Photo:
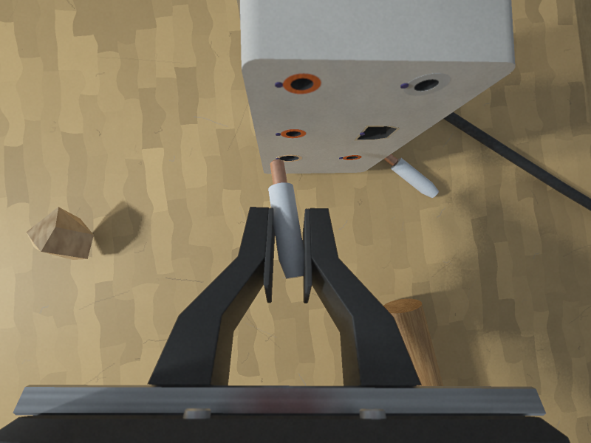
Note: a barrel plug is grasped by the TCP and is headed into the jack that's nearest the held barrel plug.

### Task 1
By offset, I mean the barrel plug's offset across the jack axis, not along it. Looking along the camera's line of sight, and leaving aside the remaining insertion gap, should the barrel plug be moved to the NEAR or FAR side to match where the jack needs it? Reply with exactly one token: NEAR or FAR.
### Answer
NEAR
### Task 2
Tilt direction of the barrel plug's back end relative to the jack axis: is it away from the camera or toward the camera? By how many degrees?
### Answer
13° toward
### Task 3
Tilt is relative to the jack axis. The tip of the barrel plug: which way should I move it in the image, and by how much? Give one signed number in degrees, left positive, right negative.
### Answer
-7°
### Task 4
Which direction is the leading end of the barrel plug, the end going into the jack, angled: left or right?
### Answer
left
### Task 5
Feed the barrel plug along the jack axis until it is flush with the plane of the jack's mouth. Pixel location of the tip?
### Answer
(276, 139)
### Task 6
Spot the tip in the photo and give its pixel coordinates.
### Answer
(276, 161)
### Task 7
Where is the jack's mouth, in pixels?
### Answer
(293, 133)
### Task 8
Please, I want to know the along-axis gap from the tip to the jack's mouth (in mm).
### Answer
9
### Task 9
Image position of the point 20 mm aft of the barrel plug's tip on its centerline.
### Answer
(284, 210)
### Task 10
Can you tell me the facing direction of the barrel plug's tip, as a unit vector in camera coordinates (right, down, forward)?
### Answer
[-0.16, -0.96, 0.24]
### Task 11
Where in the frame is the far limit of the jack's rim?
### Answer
(293, 136)
